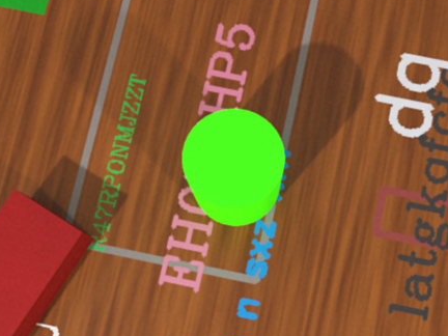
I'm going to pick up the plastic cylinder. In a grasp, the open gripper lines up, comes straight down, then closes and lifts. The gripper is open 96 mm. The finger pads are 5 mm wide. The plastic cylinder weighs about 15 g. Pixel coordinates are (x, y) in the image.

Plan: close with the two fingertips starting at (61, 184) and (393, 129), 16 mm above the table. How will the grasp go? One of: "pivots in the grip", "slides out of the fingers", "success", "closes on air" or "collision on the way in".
success
